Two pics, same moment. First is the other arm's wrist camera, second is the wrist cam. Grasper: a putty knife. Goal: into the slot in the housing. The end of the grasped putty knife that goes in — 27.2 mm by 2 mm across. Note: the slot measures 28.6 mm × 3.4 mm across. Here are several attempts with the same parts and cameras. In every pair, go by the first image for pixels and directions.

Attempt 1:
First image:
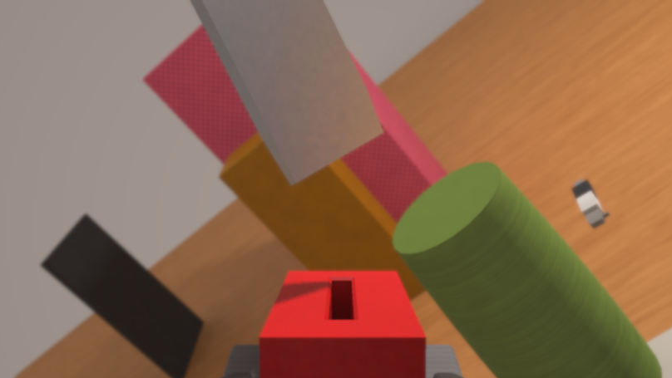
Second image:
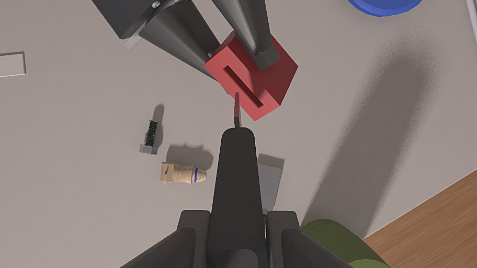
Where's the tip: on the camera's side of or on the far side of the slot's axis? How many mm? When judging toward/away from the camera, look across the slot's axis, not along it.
6.7 mm to the far side
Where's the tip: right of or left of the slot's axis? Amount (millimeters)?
0.0 mm
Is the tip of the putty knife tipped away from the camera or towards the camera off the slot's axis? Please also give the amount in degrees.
2 degrees away
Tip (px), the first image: [341, 156]
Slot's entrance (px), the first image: [341, 295]
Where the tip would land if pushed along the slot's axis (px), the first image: [341, 286]
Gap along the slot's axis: 20.9 mm

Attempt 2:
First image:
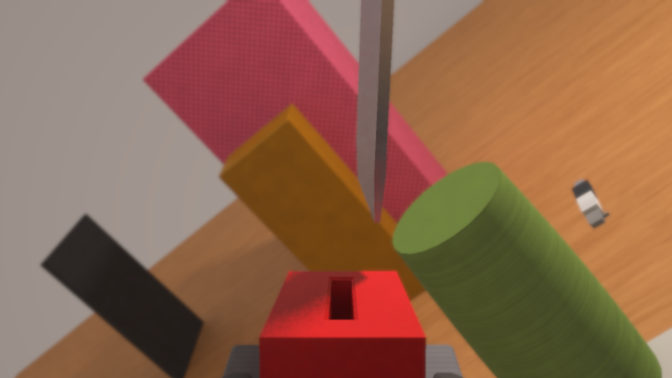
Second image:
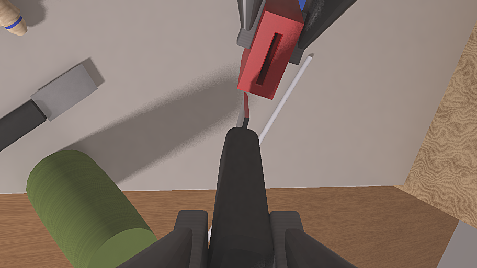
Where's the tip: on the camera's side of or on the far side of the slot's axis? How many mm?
29.0 mm to the far side
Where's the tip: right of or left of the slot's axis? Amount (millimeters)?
4.4 mm right
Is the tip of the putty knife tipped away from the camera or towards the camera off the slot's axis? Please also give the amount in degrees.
15 degrees away
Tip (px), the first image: [367, 198]
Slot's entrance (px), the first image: [341, 295]
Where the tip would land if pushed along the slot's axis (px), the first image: [367, 263]
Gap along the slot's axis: 12.8 mm

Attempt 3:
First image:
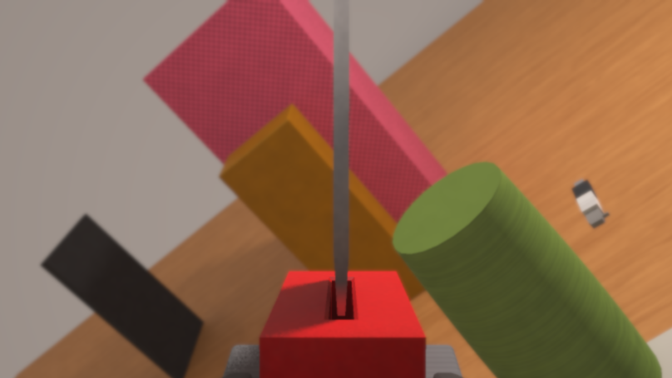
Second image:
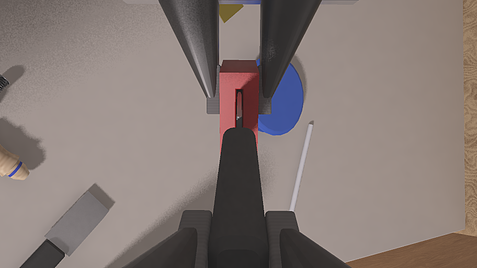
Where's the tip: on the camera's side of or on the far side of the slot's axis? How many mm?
0.0 mm
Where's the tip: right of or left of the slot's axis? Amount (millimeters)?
0.0 mm
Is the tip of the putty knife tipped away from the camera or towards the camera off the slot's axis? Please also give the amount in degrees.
0 degrees
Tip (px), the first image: [341, 294]
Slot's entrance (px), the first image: [341, 295]
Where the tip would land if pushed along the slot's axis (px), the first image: [341, 295]
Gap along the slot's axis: 0.2 mm

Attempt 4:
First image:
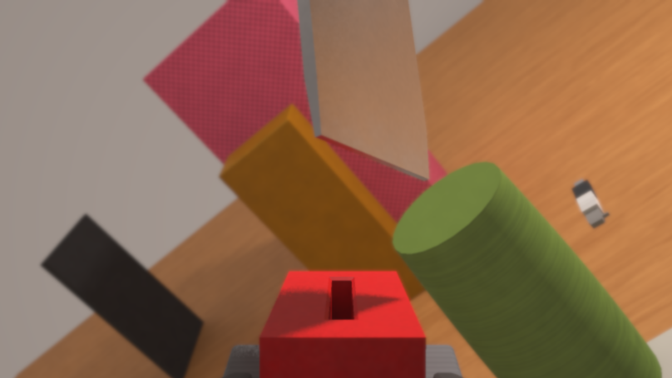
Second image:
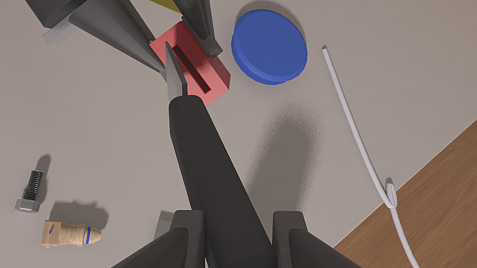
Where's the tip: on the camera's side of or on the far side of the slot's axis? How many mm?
8.0 mm to the camera's side
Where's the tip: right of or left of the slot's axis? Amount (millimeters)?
5.3 mm right
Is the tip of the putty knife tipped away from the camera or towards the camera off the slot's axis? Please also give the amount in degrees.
21 degrees towards
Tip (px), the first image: [378, 160]
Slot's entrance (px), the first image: [341, 295]
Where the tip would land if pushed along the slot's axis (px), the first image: [377, 307]
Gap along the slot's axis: 20.4 mm

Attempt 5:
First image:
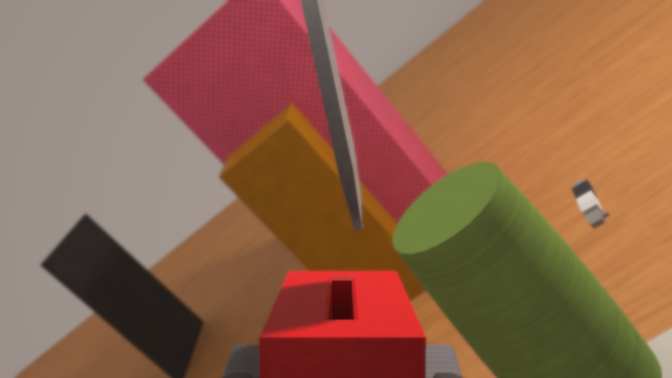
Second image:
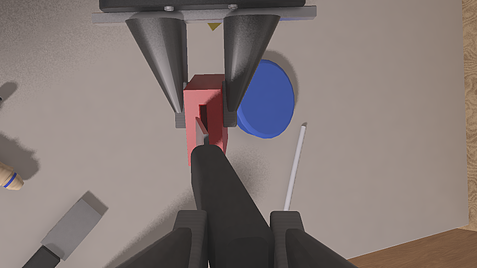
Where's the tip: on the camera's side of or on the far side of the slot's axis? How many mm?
1.8 mm to the far side
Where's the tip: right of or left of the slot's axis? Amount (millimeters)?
2.5 mm right
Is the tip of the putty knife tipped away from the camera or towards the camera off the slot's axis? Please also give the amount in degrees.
7 degrees away
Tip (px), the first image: [358, 209]
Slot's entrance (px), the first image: [341, 295]
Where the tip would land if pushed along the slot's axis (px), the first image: [358, 292]
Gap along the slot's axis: 12.9 mm

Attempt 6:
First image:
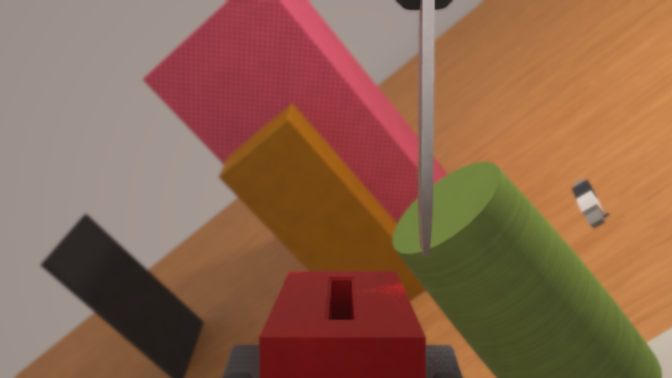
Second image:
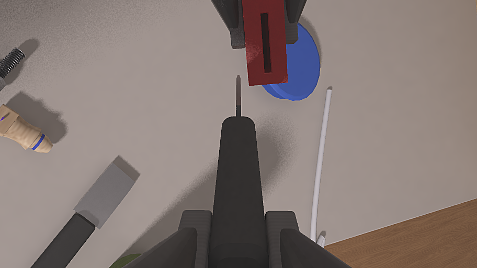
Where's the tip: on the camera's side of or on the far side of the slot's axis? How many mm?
27.7 mm to the far side
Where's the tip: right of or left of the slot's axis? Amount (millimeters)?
13.9 mm right
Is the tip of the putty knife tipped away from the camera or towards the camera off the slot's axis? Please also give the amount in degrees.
4 degrees towards
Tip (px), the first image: [424, 250]
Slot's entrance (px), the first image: [341, 295]
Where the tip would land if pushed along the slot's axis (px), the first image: [424, 265]
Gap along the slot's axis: 2.8 mm
